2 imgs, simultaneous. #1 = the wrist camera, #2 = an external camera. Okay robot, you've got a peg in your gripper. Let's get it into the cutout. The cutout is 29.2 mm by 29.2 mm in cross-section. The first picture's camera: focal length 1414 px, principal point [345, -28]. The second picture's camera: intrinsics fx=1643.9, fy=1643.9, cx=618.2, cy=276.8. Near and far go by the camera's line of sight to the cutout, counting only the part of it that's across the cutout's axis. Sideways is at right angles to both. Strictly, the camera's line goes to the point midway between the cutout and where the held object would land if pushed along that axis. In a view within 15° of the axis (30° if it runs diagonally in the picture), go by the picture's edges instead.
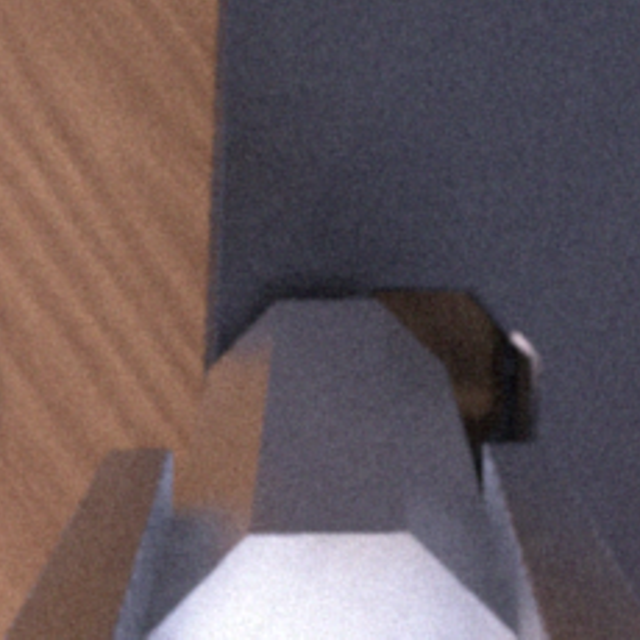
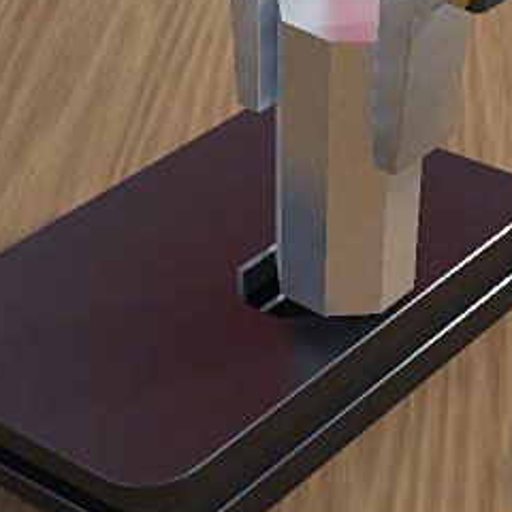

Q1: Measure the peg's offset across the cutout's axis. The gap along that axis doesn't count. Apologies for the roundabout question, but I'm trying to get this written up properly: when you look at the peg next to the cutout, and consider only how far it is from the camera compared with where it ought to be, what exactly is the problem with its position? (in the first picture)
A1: It's too close to the camera
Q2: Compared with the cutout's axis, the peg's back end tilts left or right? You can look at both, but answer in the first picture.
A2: Left
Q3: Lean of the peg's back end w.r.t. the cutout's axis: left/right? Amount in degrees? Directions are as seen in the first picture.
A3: 8° left
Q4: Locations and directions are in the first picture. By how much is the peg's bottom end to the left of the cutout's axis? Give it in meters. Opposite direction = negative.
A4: 0.0106
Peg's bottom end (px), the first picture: [327, 417]
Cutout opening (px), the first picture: [421, 408]
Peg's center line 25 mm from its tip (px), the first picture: [328, 499]
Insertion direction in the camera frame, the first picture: [-0.14, 0.02, 0.99]
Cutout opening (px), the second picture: [307, 276]
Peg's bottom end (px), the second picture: [345, 274]
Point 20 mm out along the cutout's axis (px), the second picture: [296, 202]
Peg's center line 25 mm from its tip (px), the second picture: [348, 181]
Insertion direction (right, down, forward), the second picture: [0.01, 0.82, 0.58]
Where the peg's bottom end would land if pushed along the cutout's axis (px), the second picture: [347, 295]
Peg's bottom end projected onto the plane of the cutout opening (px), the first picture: [321, 404]
